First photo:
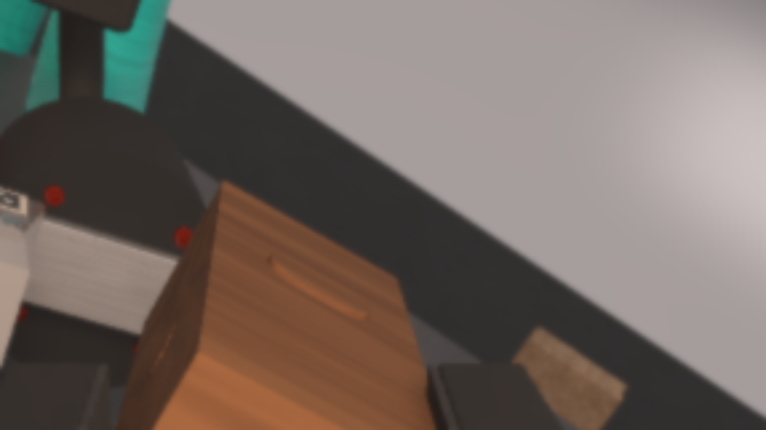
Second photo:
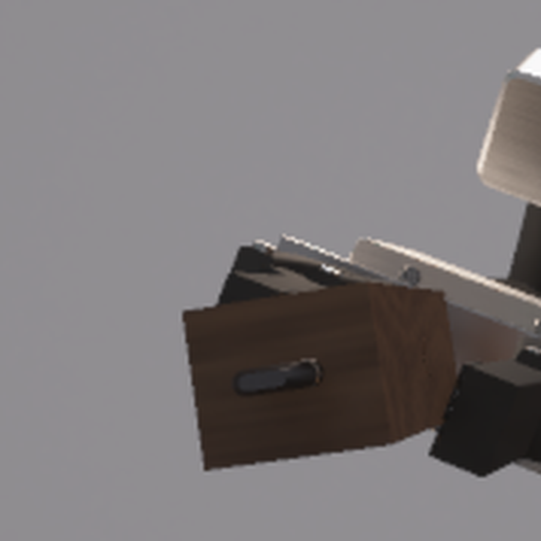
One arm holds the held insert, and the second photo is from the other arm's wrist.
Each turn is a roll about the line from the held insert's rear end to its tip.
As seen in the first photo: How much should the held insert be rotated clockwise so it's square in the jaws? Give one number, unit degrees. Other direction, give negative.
-29.7
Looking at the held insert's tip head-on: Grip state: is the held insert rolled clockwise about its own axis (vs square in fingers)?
no
